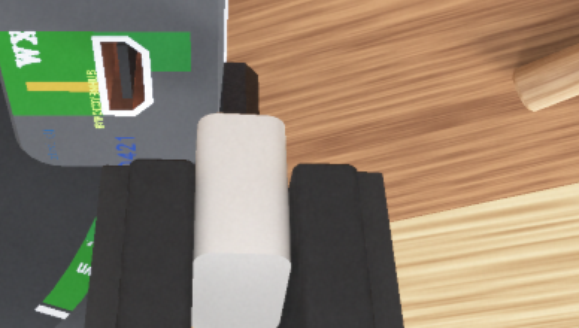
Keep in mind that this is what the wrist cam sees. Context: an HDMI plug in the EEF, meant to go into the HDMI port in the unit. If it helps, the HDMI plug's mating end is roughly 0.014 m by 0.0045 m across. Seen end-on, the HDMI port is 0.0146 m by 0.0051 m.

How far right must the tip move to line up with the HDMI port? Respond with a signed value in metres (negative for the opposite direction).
-0.0149

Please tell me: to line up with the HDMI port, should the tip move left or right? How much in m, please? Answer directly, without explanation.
Left, 0.0149 m

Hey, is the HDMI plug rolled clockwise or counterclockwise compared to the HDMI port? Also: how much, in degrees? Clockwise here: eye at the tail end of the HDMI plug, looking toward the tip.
Clockwise, 3°

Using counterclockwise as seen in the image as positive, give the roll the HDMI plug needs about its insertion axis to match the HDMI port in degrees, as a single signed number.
3

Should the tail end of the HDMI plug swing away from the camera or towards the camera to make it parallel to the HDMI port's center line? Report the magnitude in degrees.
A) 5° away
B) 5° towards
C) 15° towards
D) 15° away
A

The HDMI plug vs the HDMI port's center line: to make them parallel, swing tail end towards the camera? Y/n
No
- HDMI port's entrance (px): (124,77)
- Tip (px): (237,98)
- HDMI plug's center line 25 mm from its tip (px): (237,272)
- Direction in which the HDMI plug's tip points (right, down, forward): [-0.01, -0.64, 0.77]
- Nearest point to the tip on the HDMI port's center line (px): (122,96)
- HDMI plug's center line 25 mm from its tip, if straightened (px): (239,282)
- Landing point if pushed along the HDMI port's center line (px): (237,80)
